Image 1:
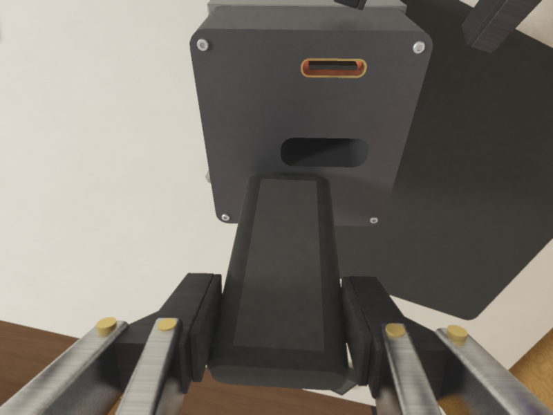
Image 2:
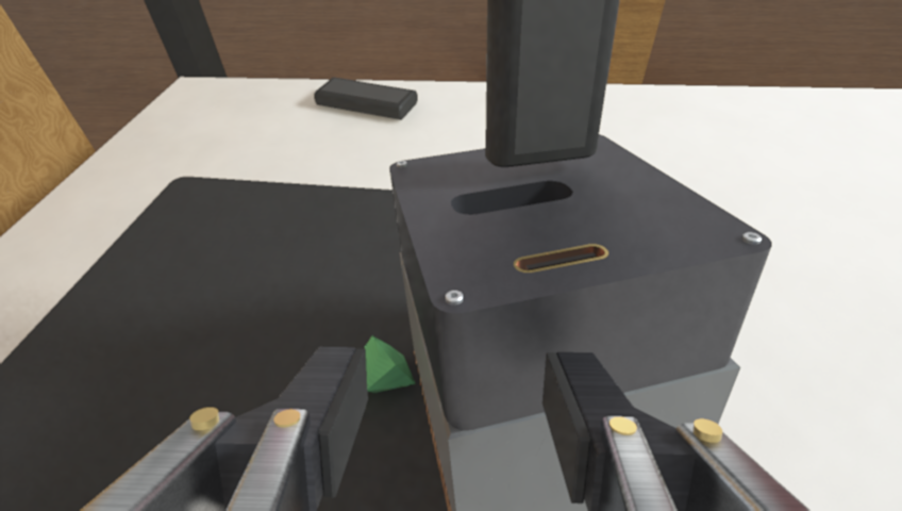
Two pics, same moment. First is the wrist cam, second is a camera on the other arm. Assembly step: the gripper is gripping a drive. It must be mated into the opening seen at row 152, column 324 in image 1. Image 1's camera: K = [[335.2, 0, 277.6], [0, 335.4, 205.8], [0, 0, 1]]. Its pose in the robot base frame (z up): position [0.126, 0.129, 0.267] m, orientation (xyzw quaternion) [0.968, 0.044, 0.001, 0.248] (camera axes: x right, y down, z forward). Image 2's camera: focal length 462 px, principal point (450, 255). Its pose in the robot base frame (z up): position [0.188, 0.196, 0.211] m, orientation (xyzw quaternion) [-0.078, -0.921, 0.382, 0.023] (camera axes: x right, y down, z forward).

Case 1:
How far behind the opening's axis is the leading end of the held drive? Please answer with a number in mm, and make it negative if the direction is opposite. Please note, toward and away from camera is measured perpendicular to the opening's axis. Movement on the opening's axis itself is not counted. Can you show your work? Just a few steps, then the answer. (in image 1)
Image 1: tip at (288, 186), opening at (324, 152)
Image 2: tip at (540, 156), opening at (511, 196)
Let g be the gap along the axis, d the offset away from image 1's camera, and s the offset to the right in image 1
s ≈ -18.2 mm
In image 1 it looks 13.1 mm out along the axis: 0.53 g + 0.84 d + 0.09 s = 13.1
In image 2 it looks 14.3 mm out along the axis: 0.9 g + 0.4 d - 0.2 s = 14.3
Solving: g = 5.6 mm, d = 14.0 mm
Final answer: 14.0
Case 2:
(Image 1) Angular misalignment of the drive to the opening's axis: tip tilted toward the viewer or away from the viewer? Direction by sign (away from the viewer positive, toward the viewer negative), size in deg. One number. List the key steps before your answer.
If it were straight, the drive would be seen about 37° from end-on
It's seen about 37° from end-on
Its tail end leans 37 - 37 = 0°
Final answer: 0
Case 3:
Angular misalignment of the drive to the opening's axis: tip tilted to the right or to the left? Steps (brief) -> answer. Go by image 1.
Tip at (288, 186)
50 mm back along its center line: (283, 265)
If it were straight, that would be at (288, 266)
The difference has a component of 4.7 px to the left
At about 2.63 px/mm, that's 4.7 / 2.63 = 1.8 mm
Its tail end leans asin(1.8 / 50) = 2° that way, so its tip points to the right
Final answer: right
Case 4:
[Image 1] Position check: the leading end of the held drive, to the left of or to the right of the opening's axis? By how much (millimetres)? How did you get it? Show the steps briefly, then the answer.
Tip at (288, 186), opening at (324, 152)
Gap along the axis ≈ 6.0 mm
Pushed straight in, it lands at (288, 179)
Its miss has a component of 37.3 px to the left
Scale that way ≈ 2.05 px/mm
Offset = 37.3 / 2.05 = 18.2 mm
Final answer: 18.2 mm left
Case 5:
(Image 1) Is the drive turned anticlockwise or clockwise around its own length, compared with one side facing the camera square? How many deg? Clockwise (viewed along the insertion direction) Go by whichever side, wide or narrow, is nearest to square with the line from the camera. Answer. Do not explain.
1° anticlockwise
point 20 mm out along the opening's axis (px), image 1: (328, 177)
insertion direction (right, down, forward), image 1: [0.02, -0.65, 0.76]
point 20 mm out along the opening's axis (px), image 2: (512, 138)
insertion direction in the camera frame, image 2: [0.07, 0.83, 0.55]
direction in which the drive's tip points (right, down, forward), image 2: [0.03, 0.83, 0.55]
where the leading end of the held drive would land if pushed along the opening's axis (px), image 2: (540, 171)
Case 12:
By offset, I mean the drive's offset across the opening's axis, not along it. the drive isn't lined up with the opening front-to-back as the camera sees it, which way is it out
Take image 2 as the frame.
back, away from the camera
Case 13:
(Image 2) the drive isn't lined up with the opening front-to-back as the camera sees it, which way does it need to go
forward, toward the camera
